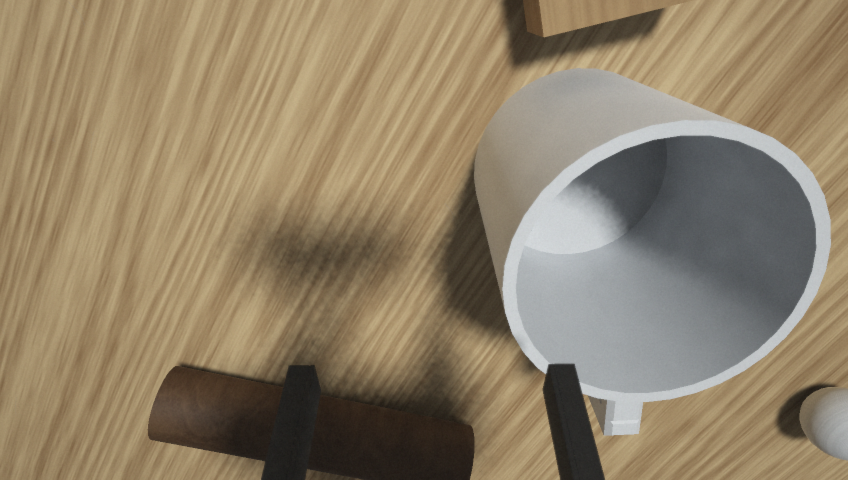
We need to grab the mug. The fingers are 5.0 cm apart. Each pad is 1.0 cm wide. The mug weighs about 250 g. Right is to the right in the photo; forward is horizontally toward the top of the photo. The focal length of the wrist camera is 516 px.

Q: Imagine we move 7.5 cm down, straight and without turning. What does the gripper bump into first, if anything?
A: The mug

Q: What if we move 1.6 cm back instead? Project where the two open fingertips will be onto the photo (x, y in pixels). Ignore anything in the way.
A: (324, 433) and (537, 432)

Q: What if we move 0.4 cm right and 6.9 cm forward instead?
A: (306, 42) and (613, 38)

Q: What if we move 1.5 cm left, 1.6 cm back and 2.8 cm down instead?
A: (288, 355) and (464, 354)

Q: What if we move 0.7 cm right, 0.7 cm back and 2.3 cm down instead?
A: (361, 339) and (549, 338)

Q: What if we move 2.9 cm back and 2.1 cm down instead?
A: (341, 409) and (519, 409)

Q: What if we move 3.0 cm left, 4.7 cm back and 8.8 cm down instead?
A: (297, 325) and (417, 324)
